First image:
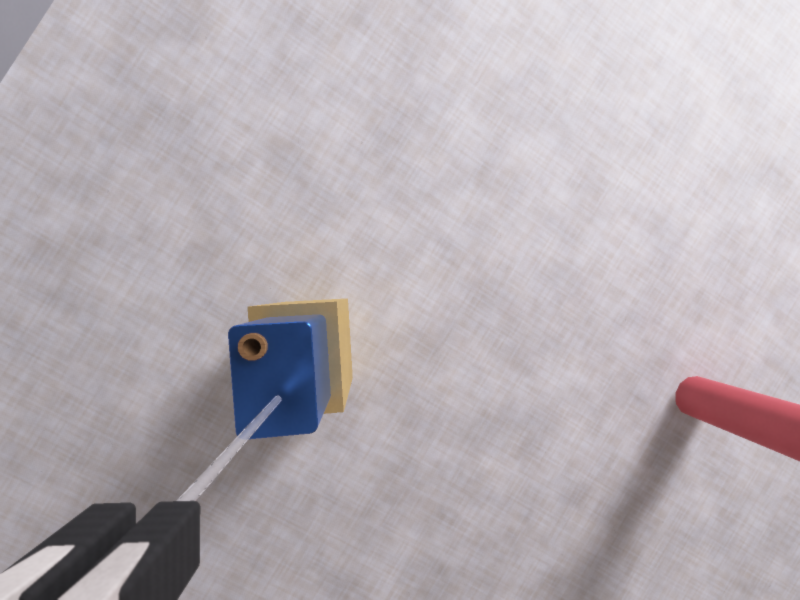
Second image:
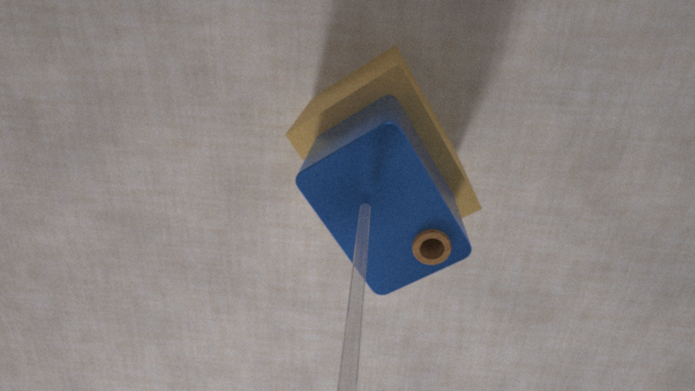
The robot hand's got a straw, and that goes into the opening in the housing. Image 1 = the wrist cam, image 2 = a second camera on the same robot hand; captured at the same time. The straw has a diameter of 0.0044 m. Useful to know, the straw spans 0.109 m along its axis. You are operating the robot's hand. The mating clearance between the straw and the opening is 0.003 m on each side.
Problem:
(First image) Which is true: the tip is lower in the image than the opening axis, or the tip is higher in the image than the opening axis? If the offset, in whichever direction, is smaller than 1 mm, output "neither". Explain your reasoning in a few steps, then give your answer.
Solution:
Tip at (277, 399), opening at (251, 347)
Gap along the axis ≈ 2.6 mm
Pushed straight in, it lands at (279, 397)
Its miss has a component of 51.0 px toward the bottom of the picture
Scale that way ≈ 1.66 px/mm
Offset = 51.0 / 1.66 = 30.7 mm
So: Lower

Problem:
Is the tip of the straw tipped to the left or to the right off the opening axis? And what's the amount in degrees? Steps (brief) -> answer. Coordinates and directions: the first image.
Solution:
Tip at (277, 399)
50 mm back along its center line: (237, 443)
If it were straight, that would be at (237, 443)
The difference has a component of 0.0 px to the right
At about 2.49 px/mm, that's 0.0 / 2.49 = 0.0 mm
Its rear end leans asin(0.0 / 50) = 0° that way
So: 0 degrees

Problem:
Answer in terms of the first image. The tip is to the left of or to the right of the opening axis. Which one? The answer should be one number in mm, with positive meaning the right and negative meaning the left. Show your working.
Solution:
Tip at (277, 399), opening at (251, 347)
Gap along the axis ≈ 2.6 mm
Pushed straight in, it lands at (279, 397)
Its miss has a component of 26.6 px to the right
Scale that way ≈ 1.74 px/mm
Offset = 26.6 / 1.74 = 15.3 mm
So: 15.3
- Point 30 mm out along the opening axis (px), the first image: (225, 359)
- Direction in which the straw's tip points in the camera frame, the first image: [-0.09, -0.04, 1.00]
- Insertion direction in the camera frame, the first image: [-0.09, -0.04, 1.00]
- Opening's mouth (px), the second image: (431, 249)
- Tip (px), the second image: (365, 208)
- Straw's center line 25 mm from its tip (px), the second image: (362, 239)
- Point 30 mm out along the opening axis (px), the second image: (439, 292)
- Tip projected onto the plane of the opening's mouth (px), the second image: (365, 205)
